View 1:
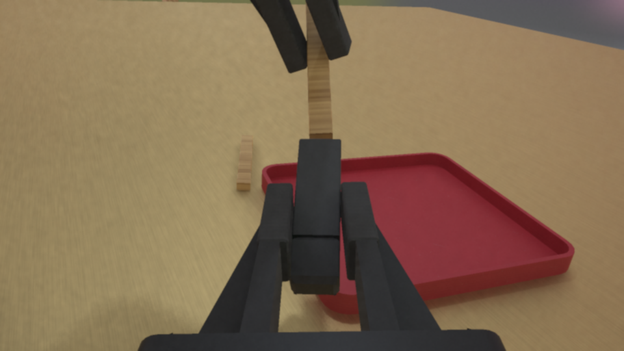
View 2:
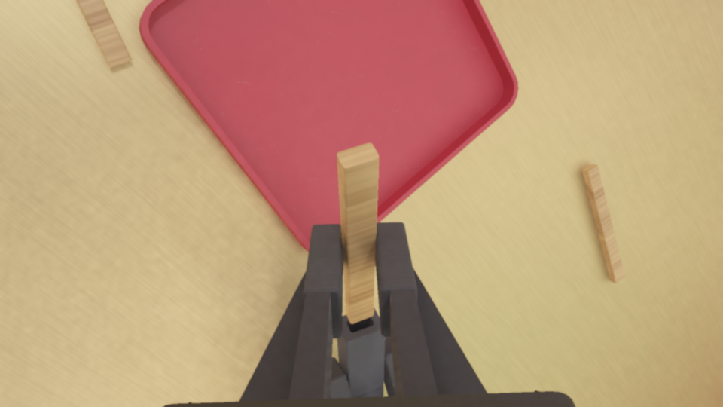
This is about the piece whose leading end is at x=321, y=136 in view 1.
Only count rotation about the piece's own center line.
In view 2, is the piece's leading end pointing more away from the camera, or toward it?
Away

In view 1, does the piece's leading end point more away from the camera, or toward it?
Toward

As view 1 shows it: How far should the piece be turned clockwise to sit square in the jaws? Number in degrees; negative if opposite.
-21
